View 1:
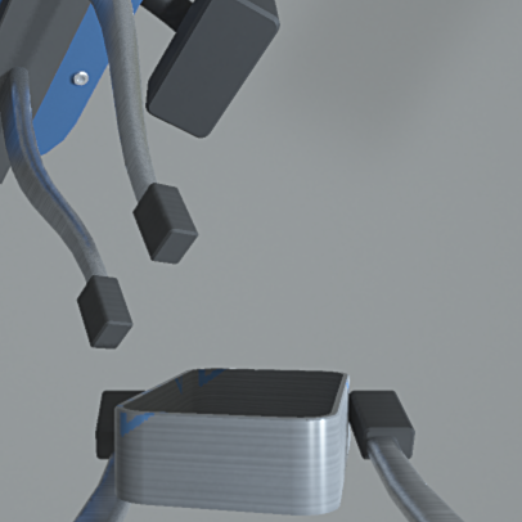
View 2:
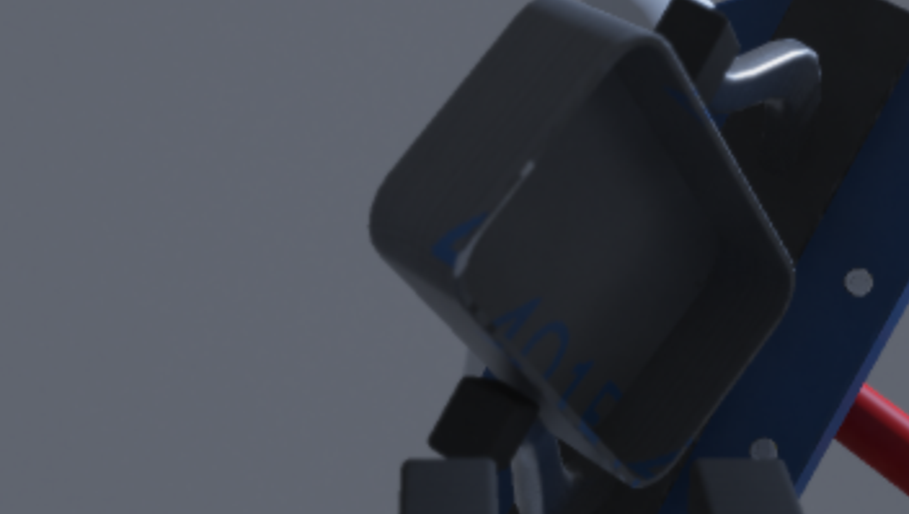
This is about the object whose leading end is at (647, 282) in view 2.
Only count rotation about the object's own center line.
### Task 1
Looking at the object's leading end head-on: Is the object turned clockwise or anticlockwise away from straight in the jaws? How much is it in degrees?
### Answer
Clockwise, 14.4°
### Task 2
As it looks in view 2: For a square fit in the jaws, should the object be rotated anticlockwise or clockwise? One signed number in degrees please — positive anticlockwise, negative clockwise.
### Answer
+14.4
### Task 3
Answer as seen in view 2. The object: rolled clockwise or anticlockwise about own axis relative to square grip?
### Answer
Clockwise
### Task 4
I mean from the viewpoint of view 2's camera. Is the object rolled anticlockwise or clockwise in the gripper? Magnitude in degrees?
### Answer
Clockwise, 14.4°
